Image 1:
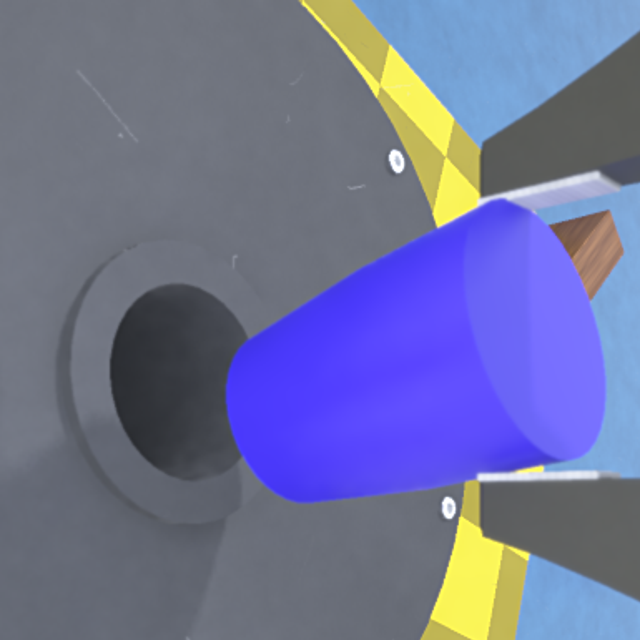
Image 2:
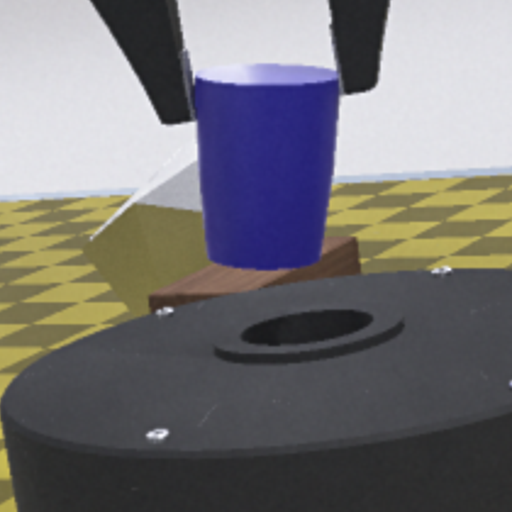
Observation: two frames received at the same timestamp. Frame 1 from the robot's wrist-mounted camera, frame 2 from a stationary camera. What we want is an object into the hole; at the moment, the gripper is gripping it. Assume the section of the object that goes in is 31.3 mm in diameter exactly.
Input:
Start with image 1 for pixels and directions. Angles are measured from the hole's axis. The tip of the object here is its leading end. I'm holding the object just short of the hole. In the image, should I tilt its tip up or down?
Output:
Up
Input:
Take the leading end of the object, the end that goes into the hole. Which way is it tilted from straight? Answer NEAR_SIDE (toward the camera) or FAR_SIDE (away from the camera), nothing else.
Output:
NEAR_SIDE
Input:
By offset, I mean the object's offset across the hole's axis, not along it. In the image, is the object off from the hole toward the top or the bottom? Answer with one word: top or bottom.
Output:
bottom
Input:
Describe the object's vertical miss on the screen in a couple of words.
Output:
Too far down
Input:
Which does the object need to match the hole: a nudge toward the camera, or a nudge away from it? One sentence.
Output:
It needs a nudge toward the camera.
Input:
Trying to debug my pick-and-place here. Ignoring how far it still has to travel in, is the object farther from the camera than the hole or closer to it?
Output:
Farther
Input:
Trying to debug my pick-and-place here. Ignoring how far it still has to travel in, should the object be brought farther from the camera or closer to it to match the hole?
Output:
Closer
